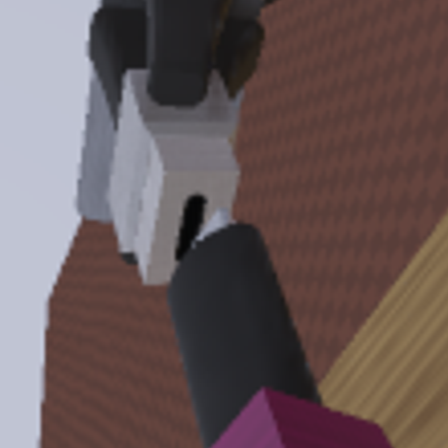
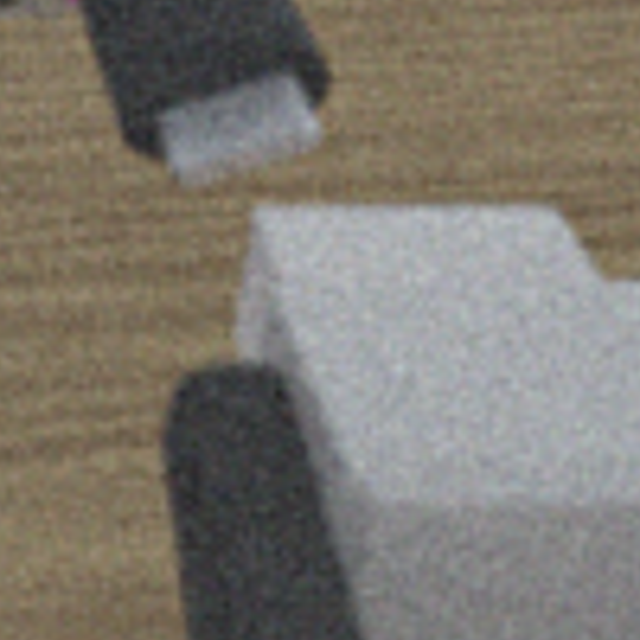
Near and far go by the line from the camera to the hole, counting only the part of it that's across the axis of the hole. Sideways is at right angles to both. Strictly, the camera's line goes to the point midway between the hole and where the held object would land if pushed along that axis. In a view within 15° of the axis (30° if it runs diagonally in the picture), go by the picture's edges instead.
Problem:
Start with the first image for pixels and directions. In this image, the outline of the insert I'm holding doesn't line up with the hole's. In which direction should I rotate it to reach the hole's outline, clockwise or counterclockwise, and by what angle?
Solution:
Counterclockwise, 22°.

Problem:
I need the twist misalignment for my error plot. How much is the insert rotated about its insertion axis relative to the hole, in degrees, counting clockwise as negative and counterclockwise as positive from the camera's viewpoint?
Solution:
-22°

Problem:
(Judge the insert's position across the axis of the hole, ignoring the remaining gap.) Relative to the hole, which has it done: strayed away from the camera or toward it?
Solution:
toward

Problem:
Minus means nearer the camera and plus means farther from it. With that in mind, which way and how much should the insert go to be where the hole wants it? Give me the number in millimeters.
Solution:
+6.1 mm

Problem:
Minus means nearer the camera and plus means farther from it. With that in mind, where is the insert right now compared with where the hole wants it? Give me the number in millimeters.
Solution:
-6.1 mm
